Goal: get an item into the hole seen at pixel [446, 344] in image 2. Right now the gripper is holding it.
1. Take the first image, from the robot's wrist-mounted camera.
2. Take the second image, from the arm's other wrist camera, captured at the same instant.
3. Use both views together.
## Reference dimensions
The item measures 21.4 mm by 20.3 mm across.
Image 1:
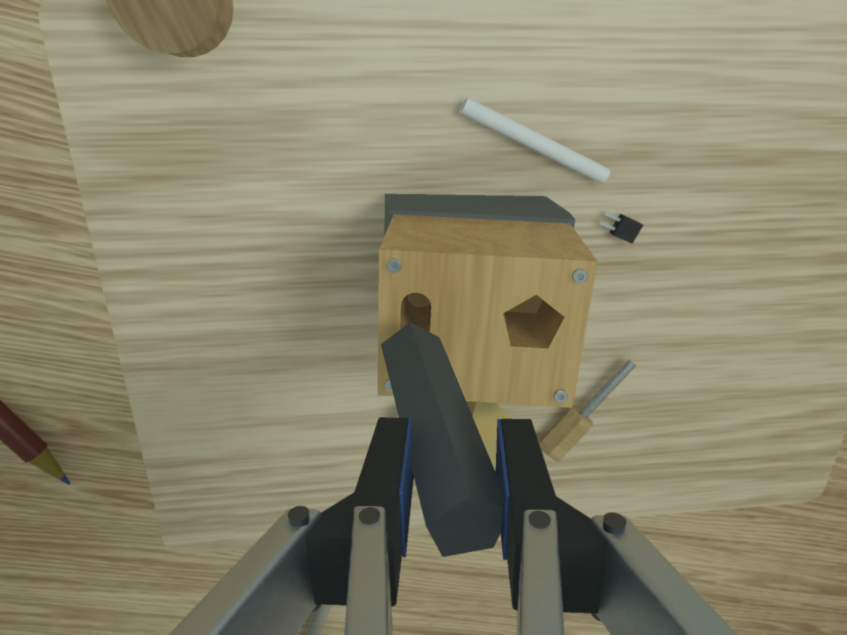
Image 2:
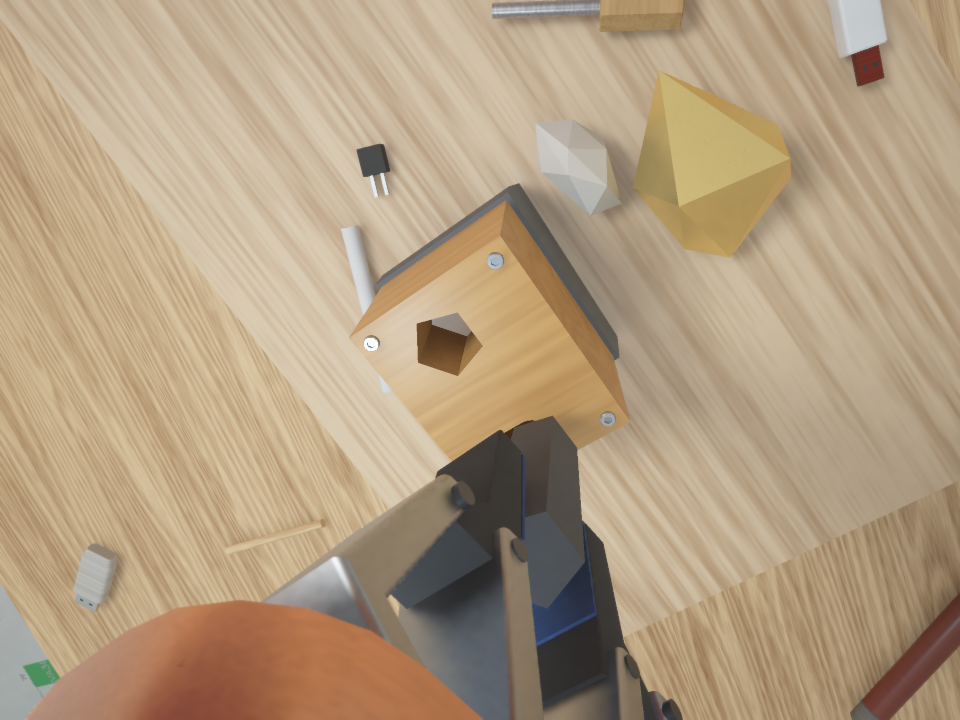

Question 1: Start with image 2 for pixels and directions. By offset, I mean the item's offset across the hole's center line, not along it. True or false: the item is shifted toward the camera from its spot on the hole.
False
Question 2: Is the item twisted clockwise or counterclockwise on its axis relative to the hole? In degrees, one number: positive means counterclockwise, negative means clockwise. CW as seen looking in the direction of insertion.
4
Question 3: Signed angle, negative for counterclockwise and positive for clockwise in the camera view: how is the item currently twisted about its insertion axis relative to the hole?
-4°
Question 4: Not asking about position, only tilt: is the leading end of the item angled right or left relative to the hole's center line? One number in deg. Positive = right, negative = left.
5
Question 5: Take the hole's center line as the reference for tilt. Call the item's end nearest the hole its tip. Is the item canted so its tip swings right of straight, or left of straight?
Right
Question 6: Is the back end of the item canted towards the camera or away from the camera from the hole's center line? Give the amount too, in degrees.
Towards, 15 deg
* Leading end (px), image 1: (410, 348)
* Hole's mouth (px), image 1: (532, 324)
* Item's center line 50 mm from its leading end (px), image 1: (441, 444)
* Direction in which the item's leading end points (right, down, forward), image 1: [-0.19, -0.50, 0.84]
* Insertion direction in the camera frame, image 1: [0.06, -0.40, 0.91]
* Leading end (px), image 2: (542, 447)
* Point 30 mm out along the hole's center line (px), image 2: (433, 387)
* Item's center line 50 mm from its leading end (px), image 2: (536, 505)
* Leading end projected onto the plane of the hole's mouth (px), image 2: (542, 431)
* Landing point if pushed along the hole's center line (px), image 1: (412, 336)
